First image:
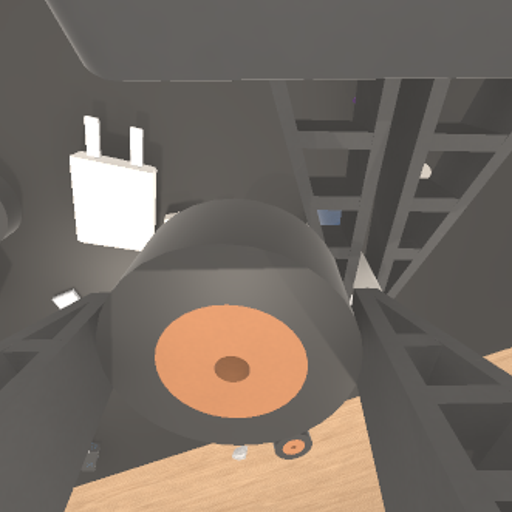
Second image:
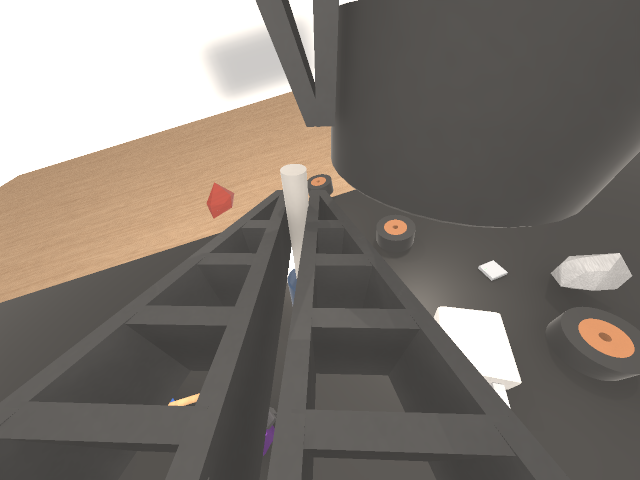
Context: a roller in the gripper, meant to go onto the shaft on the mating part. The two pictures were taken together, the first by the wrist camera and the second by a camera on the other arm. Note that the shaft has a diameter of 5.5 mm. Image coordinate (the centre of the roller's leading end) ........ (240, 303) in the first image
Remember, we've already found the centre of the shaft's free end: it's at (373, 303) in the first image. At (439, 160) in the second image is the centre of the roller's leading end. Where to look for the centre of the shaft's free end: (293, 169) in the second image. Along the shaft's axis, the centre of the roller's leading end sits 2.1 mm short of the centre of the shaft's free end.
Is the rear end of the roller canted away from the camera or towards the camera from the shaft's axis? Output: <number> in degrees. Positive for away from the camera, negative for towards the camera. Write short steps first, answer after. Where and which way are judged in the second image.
Leading end at (439, 160)
20 mm back along its center line: (494, 10)
If it were straight, that would be at (494, 10)
The difference has a component of 0.0 px away from the camera
At about 2.92 px/mm, that's 0.0 / 2.92 = 0.0 mm
Its rear end leans asin(0.0 / 20) = 0° that way
So: 0
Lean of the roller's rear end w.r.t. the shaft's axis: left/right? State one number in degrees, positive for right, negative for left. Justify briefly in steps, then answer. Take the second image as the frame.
Leading end at (439, 160)
20 mm back along its center line: (494, 10)
If it were straight, that would be at (494, 10)
The difference has a component of 0.0 px right
At about 8.46 px/mm, that's 0.0 / 8.46 = 0.0 mm
Its rear end leans asin(0.0 / 20) = 0° that way
So: 0
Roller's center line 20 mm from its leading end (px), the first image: (232, 367)
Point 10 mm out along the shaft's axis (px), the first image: (385, 330)
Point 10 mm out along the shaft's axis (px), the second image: (287, 115)
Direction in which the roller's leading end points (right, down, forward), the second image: [0.02, 0.72, 0.69]
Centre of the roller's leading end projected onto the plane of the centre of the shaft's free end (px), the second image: (435, 170)
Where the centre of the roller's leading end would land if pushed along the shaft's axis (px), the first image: (241, 298)
